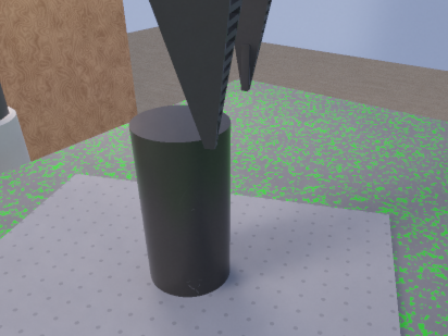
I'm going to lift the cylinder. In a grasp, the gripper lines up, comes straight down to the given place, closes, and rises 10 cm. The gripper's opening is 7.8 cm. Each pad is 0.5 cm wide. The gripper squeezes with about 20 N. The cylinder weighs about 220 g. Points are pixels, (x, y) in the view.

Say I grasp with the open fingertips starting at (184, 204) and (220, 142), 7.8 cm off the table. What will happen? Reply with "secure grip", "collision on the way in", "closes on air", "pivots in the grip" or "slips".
secure grip
